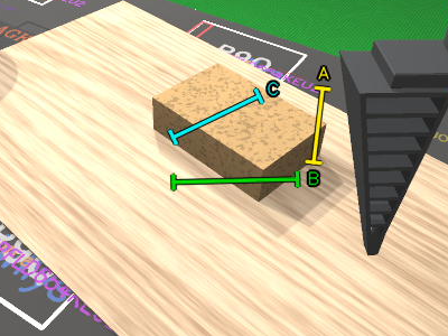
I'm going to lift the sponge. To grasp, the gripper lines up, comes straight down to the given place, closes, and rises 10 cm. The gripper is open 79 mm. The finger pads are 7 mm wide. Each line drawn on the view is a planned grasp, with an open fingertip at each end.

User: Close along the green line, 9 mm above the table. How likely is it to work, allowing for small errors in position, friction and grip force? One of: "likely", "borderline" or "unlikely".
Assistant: unlikely
